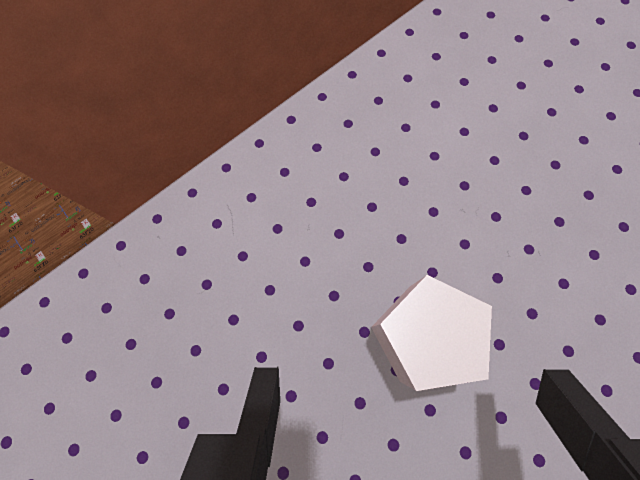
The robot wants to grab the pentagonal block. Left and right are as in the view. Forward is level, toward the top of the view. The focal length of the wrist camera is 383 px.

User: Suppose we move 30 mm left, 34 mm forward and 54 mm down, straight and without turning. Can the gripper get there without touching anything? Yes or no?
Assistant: No

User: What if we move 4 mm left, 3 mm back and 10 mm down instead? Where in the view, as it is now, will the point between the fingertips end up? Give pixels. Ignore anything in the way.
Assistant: [393, 389]

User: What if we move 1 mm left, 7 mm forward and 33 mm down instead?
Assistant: [390, 360]

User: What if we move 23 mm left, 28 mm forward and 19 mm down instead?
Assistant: [344, 314]

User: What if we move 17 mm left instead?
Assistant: [365, 385]
